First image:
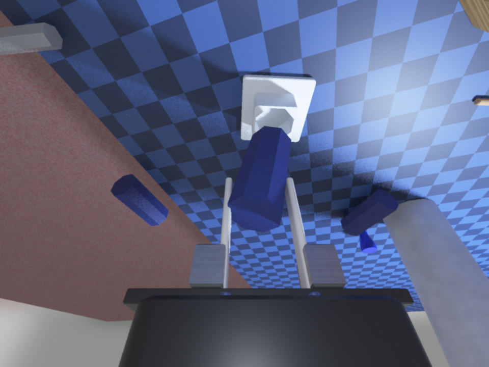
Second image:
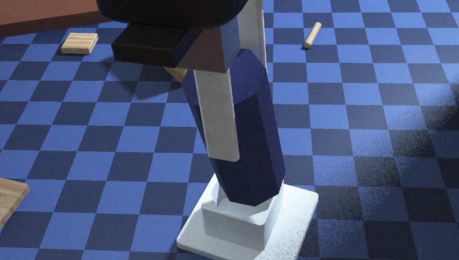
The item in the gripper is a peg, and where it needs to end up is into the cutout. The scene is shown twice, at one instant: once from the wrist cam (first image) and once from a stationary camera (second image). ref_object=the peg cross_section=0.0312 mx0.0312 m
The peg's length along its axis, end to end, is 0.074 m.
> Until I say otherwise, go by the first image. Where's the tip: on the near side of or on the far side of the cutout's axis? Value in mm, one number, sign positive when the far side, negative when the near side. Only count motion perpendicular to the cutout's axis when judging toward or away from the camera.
5
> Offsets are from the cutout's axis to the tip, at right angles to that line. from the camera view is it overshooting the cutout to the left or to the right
to the left
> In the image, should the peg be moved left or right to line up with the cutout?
Right
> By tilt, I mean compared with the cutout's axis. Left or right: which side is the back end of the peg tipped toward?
Left
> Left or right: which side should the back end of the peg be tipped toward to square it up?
Right
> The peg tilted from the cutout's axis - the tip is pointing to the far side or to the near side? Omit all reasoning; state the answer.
Far side
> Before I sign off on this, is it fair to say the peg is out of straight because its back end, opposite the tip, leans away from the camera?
No
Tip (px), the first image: (270, 144)
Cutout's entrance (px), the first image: (273, 125)
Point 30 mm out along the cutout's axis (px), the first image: (277, 148)
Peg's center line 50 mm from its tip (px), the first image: (260, 186)
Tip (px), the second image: (251, 176)
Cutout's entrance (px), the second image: (243, 192)
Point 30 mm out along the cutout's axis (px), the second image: (241, 151)
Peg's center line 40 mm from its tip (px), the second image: (237, 128)
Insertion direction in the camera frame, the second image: [0.04, 0.74, 0.67]
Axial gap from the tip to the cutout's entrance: 17 mm
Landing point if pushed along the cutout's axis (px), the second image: (252, 199)
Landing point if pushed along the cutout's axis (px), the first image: (269, 131)
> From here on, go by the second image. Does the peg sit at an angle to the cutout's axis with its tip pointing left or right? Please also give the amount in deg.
Right, 8°
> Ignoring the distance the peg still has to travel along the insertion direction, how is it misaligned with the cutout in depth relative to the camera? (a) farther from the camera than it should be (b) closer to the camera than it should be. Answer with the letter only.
b
